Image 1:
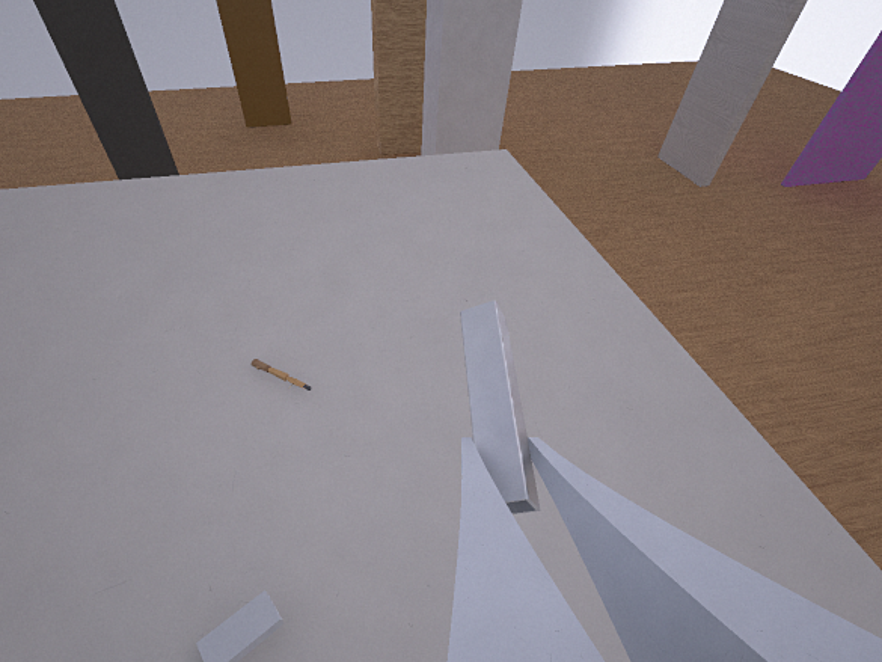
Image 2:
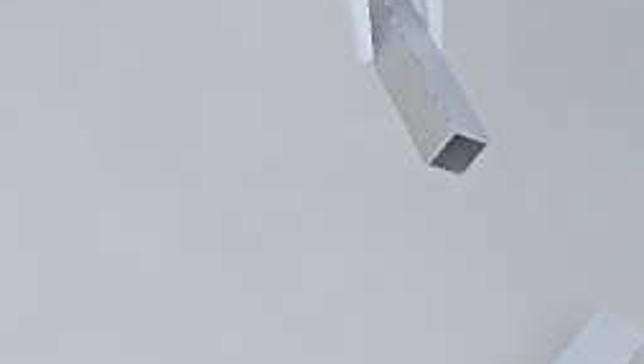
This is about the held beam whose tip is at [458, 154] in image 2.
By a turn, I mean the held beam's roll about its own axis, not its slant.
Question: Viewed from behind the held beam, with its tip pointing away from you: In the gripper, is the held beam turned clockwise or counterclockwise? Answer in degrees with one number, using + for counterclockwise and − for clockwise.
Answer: 28.4
